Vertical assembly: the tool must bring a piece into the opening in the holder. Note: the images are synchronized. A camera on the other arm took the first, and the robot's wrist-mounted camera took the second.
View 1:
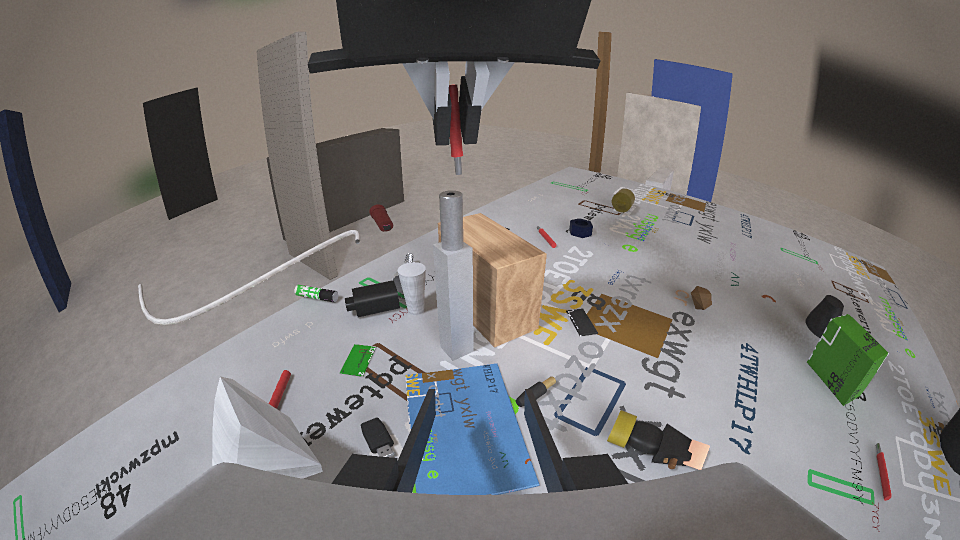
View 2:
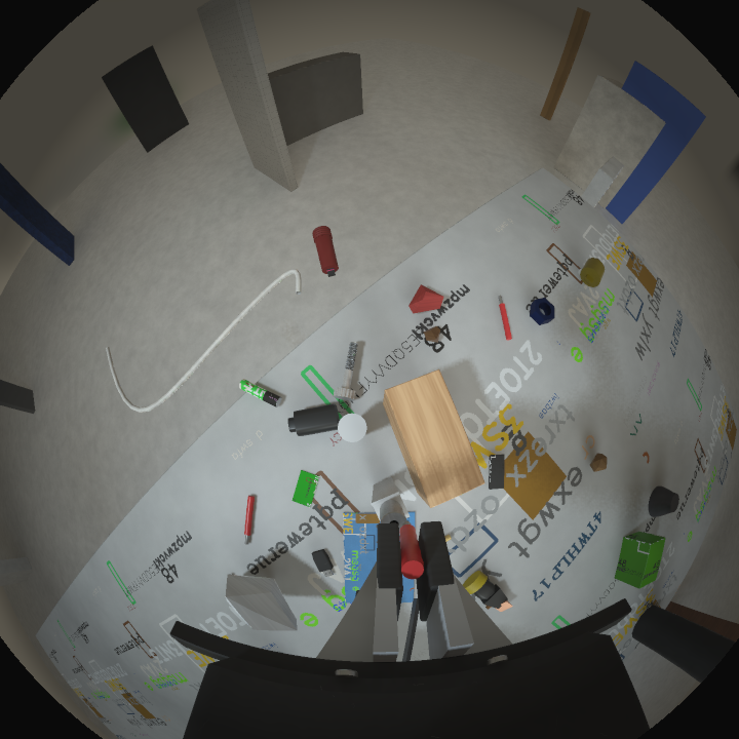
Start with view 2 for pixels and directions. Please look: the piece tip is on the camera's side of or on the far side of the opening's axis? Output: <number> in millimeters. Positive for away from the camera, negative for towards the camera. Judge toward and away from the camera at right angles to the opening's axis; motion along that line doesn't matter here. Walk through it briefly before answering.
View 2: tip at (406, 525), opening at (394, 524)
View 1: tip at (458, 174), opening at (450, 193)
Let g be the gap along the axis, d the offset away from view 2's camera, and s the offset to the right in view 2
s ≈ 5.6 mm
In view 2 it looks 1.4 mm out along the axis: 0.28 g + 0.96 d - 0.07 s = 1.4
In view 1 it looks 11.0 mm out along the axis: 0.95 g - 0.3 d + 0.12 s = 11.0
Solving: g = 10.5 mm, d = -1.2 mm
Final answer: -1.2

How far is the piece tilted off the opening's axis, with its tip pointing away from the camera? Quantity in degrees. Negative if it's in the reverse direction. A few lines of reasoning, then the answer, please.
If it were straight, the piece would be seen about 17° from end-on
It's seen about 16° from end-on
Its rear end leans 17 - 16 = 1° towards the camera, so its tip points away from the camera
Final answer: 1

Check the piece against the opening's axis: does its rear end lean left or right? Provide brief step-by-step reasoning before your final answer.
Tip at (406, 525)
30 mm back along its center line: (409, 547)
If it were straight, that would be at (415, 547)
The difference has a component of 5.4 px left
At about 2.93 px/mm, that's 5.4 / 2.93 = 1.8 mm
Its rear end leans asin(1.8 / 30) = 3° that way, so its tip points right
Final answer: left
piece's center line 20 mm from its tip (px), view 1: (455, 139)
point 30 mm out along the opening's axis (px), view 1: (449, 141)
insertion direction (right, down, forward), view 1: [0.00, 0.86, 0.51]
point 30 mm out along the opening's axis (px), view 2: (398, 545)
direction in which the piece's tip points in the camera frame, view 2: [0.09, 0.28, 0.96]
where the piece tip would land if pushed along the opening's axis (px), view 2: (404, 519)
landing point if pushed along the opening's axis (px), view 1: (459, 191)

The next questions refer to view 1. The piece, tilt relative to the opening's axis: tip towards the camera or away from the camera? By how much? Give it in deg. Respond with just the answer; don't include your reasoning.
0 deg

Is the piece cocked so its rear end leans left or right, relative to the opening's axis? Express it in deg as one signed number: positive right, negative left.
-4

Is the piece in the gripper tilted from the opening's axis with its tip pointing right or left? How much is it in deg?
right, 4 deg
